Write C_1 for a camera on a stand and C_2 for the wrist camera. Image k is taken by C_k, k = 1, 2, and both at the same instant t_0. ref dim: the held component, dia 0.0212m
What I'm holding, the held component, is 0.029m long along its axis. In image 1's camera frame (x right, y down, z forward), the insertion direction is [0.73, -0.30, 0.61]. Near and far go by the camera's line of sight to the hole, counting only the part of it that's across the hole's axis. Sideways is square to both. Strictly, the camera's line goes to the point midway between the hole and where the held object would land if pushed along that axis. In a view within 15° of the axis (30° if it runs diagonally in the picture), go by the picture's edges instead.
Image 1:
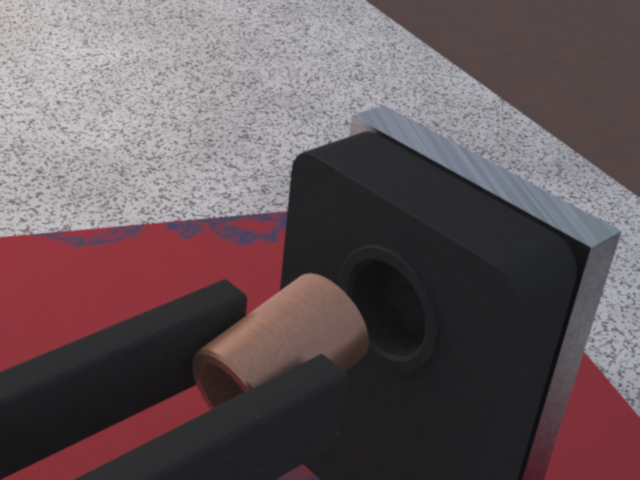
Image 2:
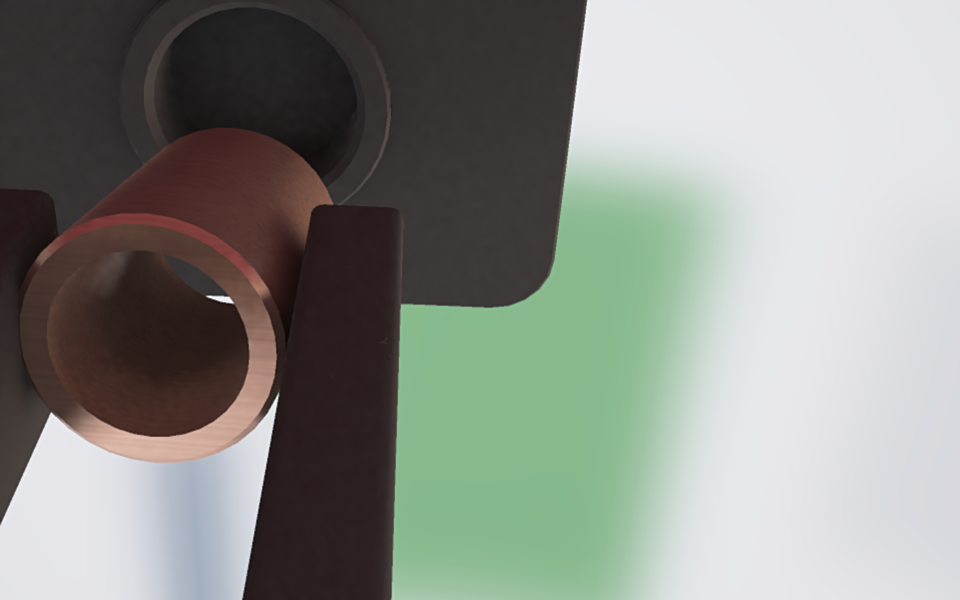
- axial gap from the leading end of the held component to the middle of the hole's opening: 17.6 mm
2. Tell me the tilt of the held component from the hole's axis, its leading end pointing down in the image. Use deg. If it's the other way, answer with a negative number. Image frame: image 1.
-10.4
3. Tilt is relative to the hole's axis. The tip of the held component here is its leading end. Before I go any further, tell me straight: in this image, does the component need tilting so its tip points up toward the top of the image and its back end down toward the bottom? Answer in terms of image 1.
No
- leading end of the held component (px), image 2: [234, 231]
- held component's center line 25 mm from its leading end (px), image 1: [243, 385]
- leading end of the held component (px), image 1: [330, 317]
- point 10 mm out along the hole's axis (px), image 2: [243, 146]
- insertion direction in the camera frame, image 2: [-0.04, -0.53, 0.85]
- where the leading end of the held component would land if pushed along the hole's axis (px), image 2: [255, 157]
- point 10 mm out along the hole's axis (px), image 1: [352, 326]
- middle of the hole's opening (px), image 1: [384, 310]
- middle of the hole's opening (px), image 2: [255, 109]
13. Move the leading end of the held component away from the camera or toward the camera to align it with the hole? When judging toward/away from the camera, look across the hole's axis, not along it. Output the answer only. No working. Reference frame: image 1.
away
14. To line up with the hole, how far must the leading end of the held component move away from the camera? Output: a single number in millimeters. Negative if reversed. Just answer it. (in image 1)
4.5
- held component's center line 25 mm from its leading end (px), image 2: [163, 325]
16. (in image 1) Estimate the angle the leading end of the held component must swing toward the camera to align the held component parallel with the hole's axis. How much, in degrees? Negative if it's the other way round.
-4.6
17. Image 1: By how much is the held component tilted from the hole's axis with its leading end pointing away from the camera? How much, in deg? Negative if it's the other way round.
-4.6
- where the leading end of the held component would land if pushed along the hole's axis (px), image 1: [388, 289]
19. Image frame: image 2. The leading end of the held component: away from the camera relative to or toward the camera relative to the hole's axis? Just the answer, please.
away
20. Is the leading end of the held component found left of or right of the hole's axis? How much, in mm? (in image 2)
right, 1.5 mm
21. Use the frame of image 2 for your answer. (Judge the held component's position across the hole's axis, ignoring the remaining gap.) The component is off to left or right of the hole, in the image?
Right
